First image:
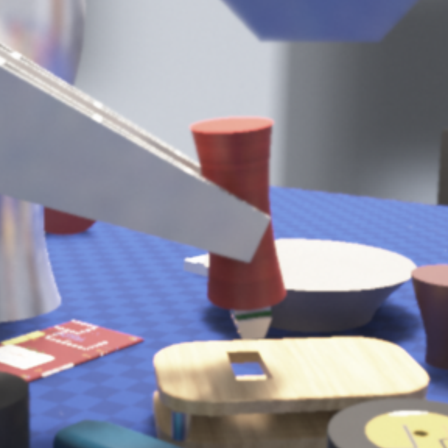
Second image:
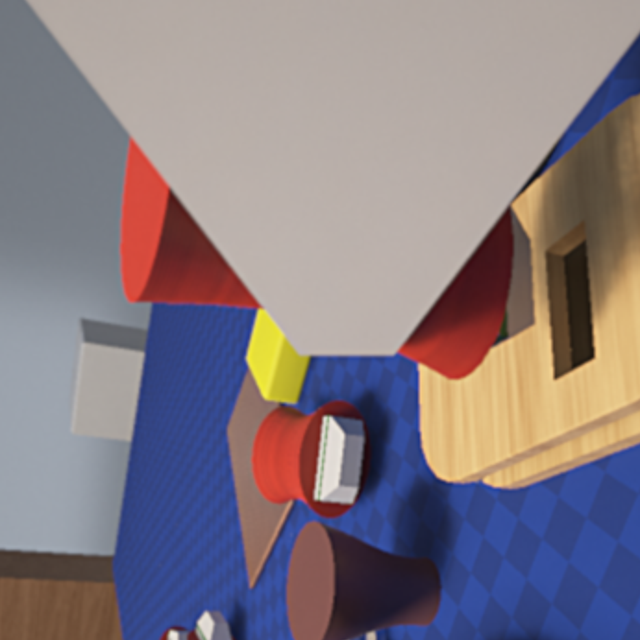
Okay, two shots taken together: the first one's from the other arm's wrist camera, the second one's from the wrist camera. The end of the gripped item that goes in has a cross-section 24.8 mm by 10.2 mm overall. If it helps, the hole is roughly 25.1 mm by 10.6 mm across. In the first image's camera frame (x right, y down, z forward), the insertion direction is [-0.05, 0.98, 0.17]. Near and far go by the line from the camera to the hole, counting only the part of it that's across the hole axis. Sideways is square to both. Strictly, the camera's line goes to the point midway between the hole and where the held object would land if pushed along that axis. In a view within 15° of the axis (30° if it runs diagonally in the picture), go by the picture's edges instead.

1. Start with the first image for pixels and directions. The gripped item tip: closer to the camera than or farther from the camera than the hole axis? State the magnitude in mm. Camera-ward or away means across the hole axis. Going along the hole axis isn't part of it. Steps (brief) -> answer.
The first image: tip at [249, 331], hole at [248, 364]
The second image: tip at [519, 289], hole at [568, 301]
Let g be the gap along the axis, d the offset away from the first image's camera, and s the offset to the right in the first image
s ≈ 0.0 mm
In the first image it looks 9.5 mm out along the axis: 0.94 g + 0.33 d = 9.5
In the second image it looks 0.0 mm across the axis (down is positive): 0.91 d + 0.41 s = 0.0
Solving: g = 10.1 mm, d = 0.0 mm
Answer: 0.0 mm

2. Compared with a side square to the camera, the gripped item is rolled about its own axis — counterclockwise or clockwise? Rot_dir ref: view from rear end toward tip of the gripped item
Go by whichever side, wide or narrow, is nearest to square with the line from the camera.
counterclockwise

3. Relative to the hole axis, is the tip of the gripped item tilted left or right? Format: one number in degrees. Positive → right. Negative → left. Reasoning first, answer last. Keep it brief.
Tip at [249, 331]
50 mm back along its center line: [235, 166]
If it were straight, that would be at [255, 165]
The difference has a component of 20.3 px left
At about 3.47 px/mm, that's 20.3 / 3.47 = 5.9 mm
Its rear end leans asin(5.9 / 50) = 7° that way, so its tip points right
Answer: 7

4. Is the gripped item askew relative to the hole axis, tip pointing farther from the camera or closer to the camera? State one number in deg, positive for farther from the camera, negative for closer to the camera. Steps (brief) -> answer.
If it were straight, the gripped item would be seen about 72° from end-on
It's seen about 71° from end-on
Its rear end leans 72 - 71 = 1° closer to the camera, so its tip points farther from the camera
Answer: 1

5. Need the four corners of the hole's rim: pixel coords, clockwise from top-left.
[225, 351], [258, 350], [273, 378], [237, 379]

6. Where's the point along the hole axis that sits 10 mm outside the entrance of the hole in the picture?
[249, 332]

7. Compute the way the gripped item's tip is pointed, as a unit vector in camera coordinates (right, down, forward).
[0.07, 0.98, 0.19]

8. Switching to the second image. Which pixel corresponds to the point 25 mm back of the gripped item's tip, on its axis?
[394, 247]

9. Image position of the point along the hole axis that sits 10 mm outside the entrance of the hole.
[520, 289]

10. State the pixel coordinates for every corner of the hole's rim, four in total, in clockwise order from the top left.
[544, 250], [584, 219], [596, 358], [553, 381]

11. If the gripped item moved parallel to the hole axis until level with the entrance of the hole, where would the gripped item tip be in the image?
[568, 301]

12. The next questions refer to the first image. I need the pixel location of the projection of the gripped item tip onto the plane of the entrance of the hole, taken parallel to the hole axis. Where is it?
[248, 364]

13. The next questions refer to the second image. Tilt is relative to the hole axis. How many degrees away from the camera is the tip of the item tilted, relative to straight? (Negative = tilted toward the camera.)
6°

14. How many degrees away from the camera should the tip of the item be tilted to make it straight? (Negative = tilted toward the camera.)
-6°

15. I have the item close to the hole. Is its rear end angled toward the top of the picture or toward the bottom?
Top

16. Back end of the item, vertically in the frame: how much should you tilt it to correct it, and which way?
4°, down
